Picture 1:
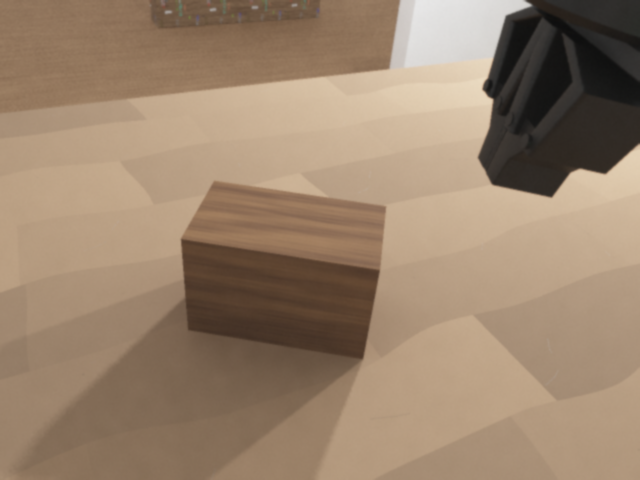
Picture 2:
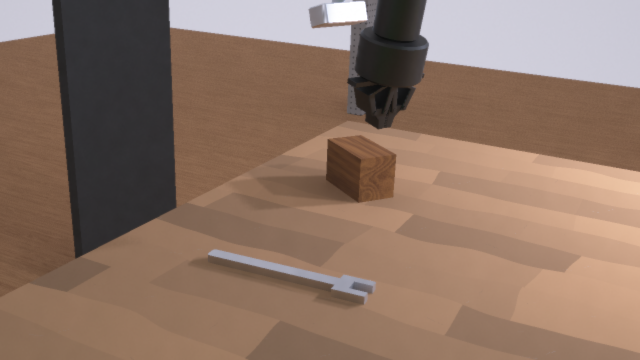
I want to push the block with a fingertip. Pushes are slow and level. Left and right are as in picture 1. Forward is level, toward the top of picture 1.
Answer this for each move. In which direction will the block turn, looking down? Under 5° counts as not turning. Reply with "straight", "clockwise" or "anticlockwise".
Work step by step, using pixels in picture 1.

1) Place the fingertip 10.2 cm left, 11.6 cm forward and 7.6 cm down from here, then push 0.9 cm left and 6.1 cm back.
Center of mass: (287, 268)
Path: (252, 174) to (222, 235)
Looking along the push, its line passes 3.5 cm right of the center of mass.
Pushing on the right turns it counterclockwise.
Answer: anticlockwise
